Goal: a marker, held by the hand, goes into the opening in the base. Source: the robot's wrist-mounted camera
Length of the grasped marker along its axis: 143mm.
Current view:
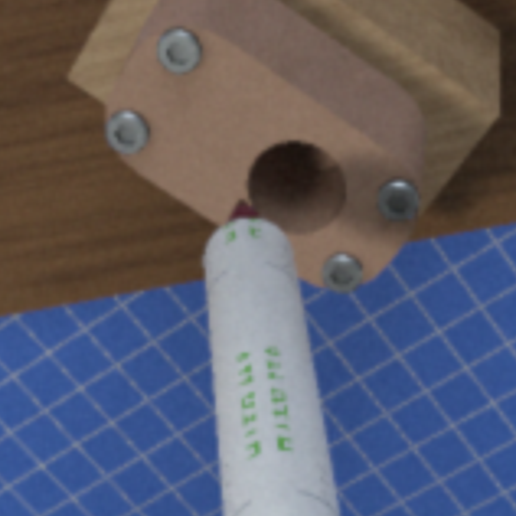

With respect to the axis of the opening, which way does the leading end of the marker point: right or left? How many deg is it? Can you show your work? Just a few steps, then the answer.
Leading end at (242, 202)
50 mm back along its center line: (261, 352)
If it were straight, that would be at (195, 364)
The difference has a component of 60.1 px right
At about 7.63 px/mm, that's 60.1 / 7.63 = 7.9 mm
Its tail end leans asin(7.9 / 50) = 9° that way, so its leading end points left
Answer: 9° left
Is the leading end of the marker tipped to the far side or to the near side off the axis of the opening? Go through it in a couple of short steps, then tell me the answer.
Leading end at (242, 202)
50 mm back along its center line: (261, 352)
If it were straight, that would be at (195, 364)
The difference has a component of 25.9 px to the near side
At about 6.54 px/mm, that's 25.9 / 6.54 = 4.0 mm
Its tail end leans asin(4.0 / 50) = 5° that way, so its leading end points to the far side
Answer: far side
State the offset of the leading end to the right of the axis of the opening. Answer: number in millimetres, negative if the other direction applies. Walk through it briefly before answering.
Leading end at (242, 202), opening at (296, 188)
Gap along the axis ≈ 13.9 mm
Pushed straight in, it lands at (252, 165)
Its miss has a component of 48.5 px left
Scale that way ≈ 6.2 px/mm
Offset = 48.5 / 6.2 = 7.8 mm
Answer: -7.8
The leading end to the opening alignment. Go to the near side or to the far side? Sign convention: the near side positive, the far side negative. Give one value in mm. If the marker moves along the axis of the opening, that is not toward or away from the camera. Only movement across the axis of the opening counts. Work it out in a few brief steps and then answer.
Leading end at (242, 202), opening at (296, 188)
Gap along the axis ≈ 13.9 mm
Pushed straight in, it lands at (252, 165)
Its miss has a component of 9.8 px to the near side
Scale that way ≈ 5.73 px/mm
Offset = 9.8 / 5.73 = 1.7 mm
Answer: -1.7
